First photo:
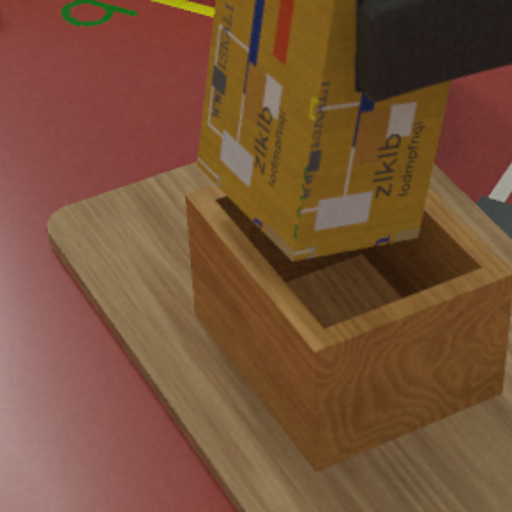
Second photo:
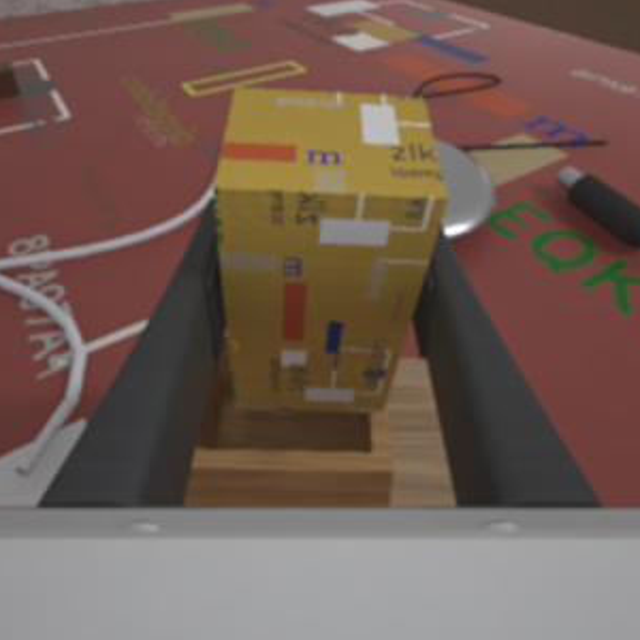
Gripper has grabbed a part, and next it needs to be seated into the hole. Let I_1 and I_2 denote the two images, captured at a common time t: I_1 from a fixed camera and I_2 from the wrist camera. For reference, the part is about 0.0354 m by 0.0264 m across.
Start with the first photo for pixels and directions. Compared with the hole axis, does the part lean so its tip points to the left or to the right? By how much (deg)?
9° left
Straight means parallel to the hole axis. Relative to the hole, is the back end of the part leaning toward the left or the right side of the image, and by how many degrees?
Toward the right side, 9 degrees
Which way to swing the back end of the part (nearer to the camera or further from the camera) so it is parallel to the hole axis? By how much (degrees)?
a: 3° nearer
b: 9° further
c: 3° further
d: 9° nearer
d
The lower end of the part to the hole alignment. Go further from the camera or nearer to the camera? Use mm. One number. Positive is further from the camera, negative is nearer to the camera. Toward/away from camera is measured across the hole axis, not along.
-2.7
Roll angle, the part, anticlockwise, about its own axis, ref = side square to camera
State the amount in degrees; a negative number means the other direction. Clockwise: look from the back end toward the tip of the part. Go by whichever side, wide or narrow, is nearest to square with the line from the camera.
35
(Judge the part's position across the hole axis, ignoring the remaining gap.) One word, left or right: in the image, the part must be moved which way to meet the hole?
right
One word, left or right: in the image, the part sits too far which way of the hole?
left
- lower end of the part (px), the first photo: [305, 201]
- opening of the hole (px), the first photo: [345, 232]
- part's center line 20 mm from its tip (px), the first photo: [321, 101]
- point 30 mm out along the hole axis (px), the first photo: [346, 95]
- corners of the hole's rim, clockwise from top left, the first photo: [215, 199], [364, 147], [482, 267], [324, 329]
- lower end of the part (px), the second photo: [310, 358]
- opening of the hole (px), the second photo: [286, 389]
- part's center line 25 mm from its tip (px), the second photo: [315, 302]
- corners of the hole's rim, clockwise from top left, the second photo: [216, 337], [365, 339], [372, 453], [189, 449]
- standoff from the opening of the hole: 5.2 mm
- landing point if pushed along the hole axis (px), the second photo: [310, 372]
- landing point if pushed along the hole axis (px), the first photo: [305, 224]
